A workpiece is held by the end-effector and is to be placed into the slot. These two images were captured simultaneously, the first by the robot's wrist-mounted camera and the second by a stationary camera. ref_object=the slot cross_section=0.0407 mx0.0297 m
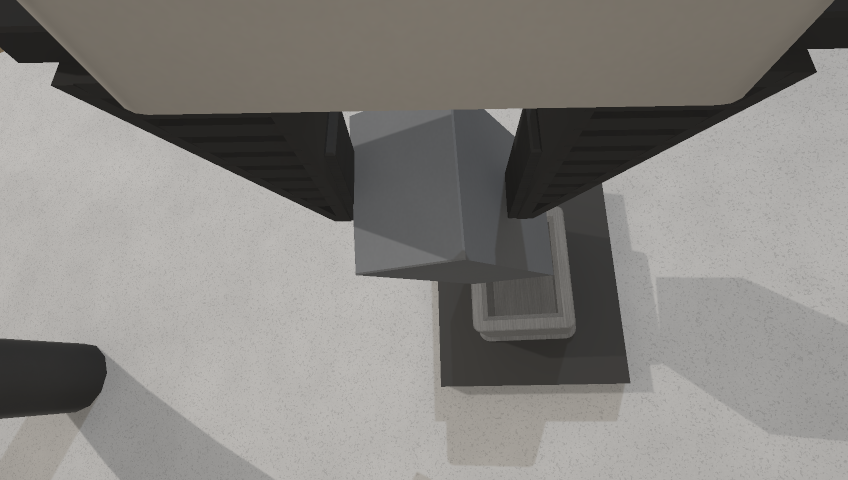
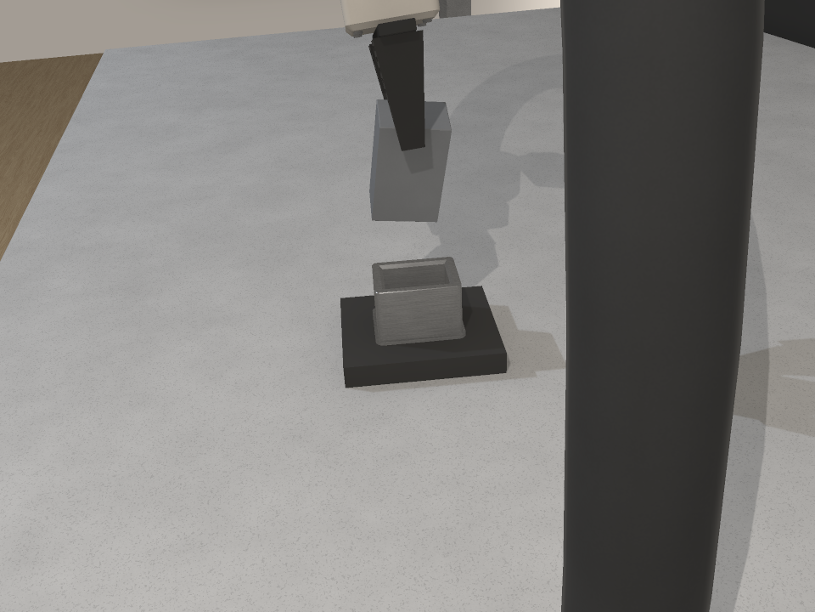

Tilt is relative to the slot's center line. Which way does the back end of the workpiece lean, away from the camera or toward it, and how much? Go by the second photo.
Toward the camera, 16.3 degrees.
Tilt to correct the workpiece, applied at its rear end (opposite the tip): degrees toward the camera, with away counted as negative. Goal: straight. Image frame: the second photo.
-16.3°
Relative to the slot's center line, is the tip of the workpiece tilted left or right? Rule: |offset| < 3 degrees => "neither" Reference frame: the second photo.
Left
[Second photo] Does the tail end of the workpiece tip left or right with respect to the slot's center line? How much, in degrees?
8.0 degrees right
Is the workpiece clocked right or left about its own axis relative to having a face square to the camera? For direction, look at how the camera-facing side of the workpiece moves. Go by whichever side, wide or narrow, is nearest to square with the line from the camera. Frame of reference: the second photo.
Right
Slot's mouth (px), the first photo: (518, 267)
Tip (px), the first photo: (506, 223)
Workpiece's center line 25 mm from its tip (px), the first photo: (476, 210)
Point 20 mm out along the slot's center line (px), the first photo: (515, 257)
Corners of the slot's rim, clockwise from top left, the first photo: (482, 226), (548, 220), (558, 312), (487, 316)
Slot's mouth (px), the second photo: (415, 274)
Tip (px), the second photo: (402, 206)
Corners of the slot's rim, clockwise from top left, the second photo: (382, 266), (444, 261), (450, 282), (385, 287)
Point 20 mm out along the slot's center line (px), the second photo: (414, 245)
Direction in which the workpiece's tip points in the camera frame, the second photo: [-0.10, 0.70, 0.71]
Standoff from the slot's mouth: 4.7 cm
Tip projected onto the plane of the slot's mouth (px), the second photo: (406, 275)
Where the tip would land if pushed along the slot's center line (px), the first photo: (515, 255)
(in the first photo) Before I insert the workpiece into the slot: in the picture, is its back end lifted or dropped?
Dropped
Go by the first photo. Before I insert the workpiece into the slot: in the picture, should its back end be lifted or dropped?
Lifted
